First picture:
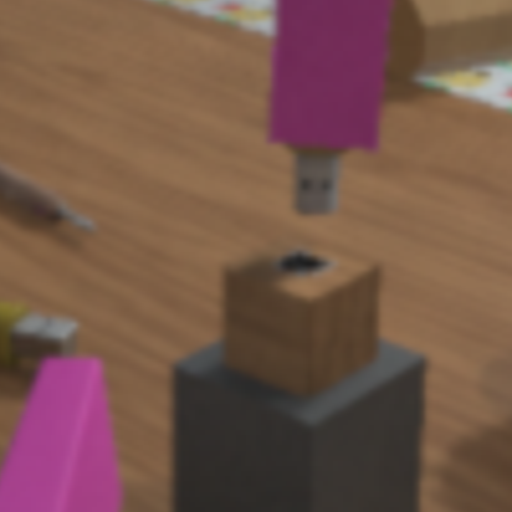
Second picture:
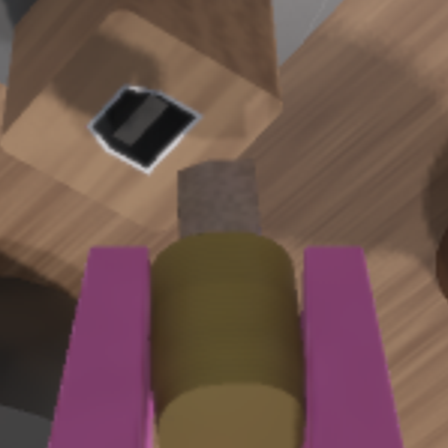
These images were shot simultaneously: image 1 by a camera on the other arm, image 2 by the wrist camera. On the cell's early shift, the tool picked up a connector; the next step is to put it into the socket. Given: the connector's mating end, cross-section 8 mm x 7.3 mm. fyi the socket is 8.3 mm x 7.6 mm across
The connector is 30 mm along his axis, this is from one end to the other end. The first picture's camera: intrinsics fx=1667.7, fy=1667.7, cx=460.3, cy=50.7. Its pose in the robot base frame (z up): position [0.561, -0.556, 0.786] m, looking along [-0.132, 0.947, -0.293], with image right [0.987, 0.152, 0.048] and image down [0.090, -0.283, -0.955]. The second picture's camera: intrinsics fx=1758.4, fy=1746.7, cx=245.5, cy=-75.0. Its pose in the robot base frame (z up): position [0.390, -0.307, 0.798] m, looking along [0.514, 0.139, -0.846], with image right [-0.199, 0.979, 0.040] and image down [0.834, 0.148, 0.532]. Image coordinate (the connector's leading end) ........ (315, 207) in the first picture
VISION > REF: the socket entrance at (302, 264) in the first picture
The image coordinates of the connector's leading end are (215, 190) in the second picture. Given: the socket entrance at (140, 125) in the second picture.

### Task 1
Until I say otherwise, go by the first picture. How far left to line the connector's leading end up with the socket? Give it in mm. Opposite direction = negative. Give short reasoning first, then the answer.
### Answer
Tip at (315, 207), socket at (302, 264)
Gap along the axis ≈ 7.9 mm
Pushed straight in, it lands at (314, 247)
Its miss has a component of 11.5 px right
Scale that way ≈ 5.58 px/mm
Offset = 11.5 / 5.58 = 2.1 mm
So: 2.1

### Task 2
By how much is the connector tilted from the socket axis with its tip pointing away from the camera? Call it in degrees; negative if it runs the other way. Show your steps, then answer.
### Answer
If it were straight, the connector would be seen about 67° from end-on
It's seen about 69° from end-on
Its rear end leans 69 - 67 = 2° away from the camera, so its tip points towards the camera
So: -2

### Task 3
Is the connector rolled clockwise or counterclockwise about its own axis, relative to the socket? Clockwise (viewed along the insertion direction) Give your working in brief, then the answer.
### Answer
Across its tip, its midline runs from (293, 206) to (337, 208)
Matched to the socket, that would run from (298, 202) to (332, 213)
So it's rolled about 37° counterclockwise
So: counterclockwise

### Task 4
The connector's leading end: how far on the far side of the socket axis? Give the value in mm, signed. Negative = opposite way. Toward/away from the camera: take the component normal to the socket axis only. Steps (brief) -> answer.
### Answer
The first picture: tip at (315, 207), socket at (302, 264)
The second picture: tip at (215, 190), socket at (140, 125)
Let g be the gap along the axis, d the offset away from the first picture's camera, and s the offset to the right in the first picture
s ≈ 2.1 mm
In the first picture it looks 10.1 mm out along the axis: 0.91 g + 0.41 d = 10.1
In the second picture it looks 7.2 mm across the axis (right is positive): 1.0 d + 0.07 s = 7.2
Solving: g = 7.9 mm, d = 7.1 mm
So: 7.1
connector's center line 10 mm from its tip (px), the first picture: (317, 155)
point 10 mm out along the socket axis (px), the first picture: (303, 211)
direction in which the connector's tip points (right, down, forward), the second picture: [-0.06, -0.54, 0.84]
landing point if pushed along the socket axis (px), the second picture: (213, 138)
